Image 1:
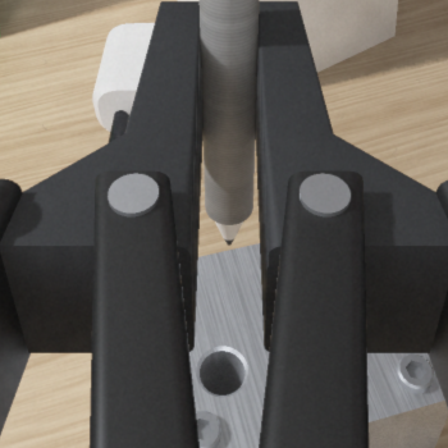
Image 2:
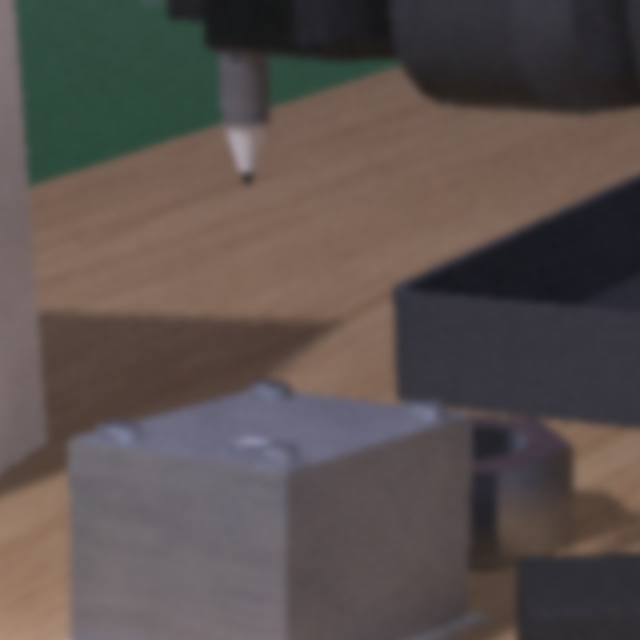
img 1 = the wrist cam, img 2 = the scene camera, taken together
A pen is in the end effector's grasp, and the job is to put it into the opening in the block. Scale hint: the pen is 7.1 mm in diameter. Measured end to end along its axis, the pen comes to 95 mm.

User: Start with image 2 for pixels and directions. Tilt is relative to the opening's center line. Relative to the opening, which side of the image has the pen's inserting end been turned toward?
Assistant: Right
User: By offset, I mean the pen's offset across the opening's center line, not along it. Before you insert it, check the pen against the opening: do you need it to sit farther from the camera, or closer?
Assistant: Closer
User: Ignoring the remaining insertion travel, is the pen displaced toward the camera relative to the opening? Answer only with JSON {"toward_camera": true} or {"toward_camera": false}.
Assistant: {"toward_camera": false}
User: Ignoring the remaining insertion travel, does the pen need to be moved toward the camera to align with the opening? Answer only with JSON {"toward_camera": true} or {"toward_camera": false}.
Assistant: {"toward_camera": true}
